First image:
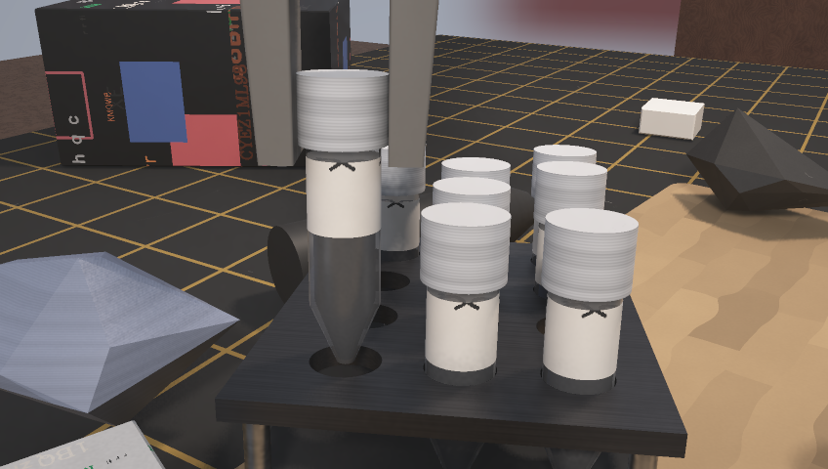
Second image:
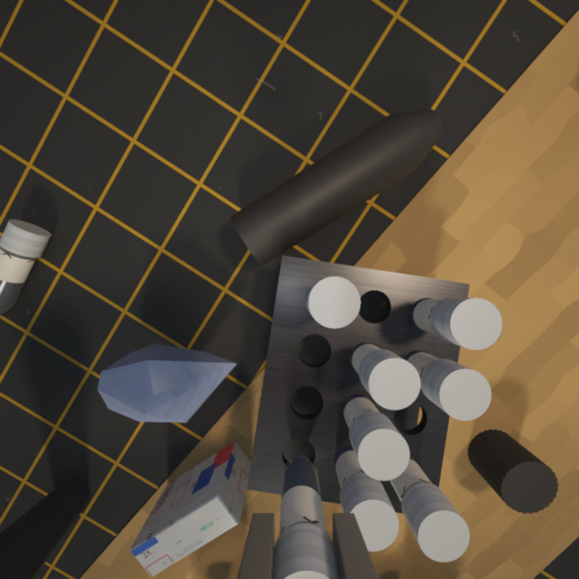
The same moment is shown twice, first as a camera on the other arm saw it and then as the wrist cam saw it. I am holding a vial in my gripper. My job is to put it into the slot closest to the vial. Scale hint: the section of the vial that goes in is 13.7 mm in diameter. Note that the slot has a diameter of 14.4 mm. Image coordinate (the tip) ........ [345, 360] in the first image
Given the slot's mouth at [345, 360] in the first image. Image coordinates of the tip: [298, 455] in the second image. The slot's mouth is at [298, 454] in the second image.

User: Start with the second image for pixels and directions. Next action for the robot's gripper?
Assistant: It's lined up and straight, so push it straight in.
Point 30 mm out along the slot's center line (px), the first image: [344, 214]
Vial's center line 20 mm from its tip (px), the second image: [300, 489]
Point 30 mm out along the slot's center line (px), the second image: [302, 511]
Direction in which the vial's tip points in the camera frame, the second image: [0.00, 0.00, 1.00]
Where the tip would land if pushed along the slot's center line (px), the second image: [298, 455]
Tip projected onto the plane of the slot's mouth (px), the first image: [345, 360]
